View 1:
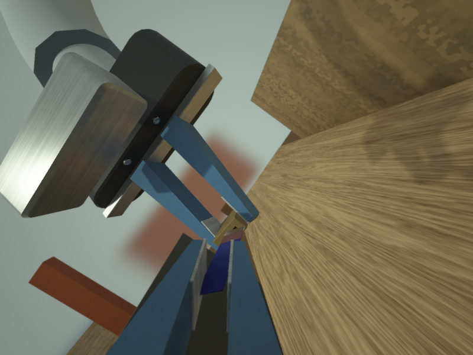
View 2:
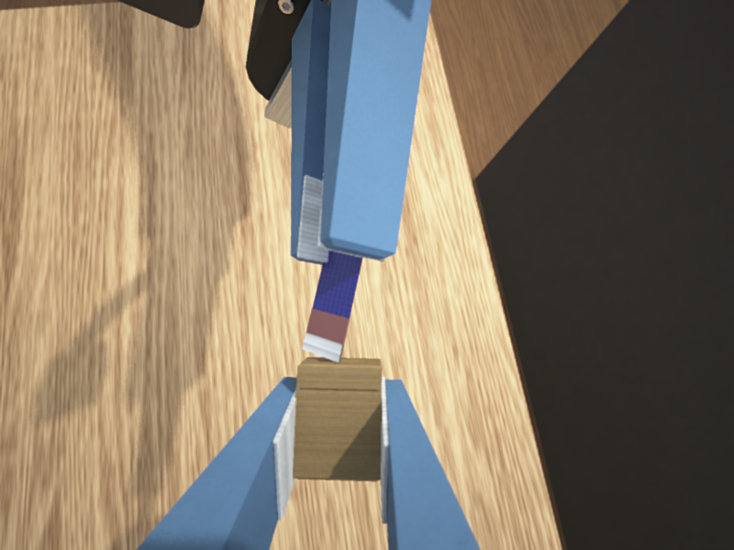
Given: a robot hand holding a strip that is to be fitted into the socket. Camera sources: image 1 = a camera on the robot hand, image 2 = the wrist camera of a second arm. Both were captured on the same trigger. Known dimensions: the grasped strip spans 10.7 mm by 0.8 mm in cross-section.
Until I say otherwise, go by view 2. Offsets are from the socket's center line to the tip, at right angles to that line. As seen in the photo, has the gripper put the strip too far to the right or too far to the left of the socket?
It has put it too far to the left.
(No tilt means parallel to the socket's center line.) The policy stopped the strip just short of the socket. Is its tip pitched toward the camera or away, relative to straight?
Its tip is pitched away from the camera.
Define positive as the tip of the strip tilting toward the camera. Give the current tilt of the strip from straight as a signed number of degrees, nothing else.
-2
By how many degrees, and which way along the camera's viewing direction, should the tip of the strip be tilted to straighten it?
2° toward the camera
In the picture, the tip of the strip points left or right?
left
